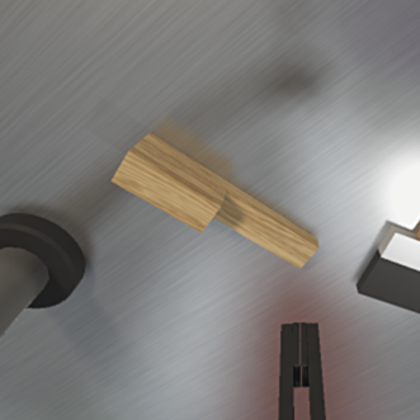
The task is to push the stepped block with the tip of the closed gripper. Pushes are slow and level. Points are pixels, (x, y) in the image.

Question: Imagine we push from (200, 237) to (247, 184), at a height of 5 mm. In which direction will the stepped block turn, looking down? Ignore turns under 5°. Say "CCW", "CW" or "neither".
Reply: CCW
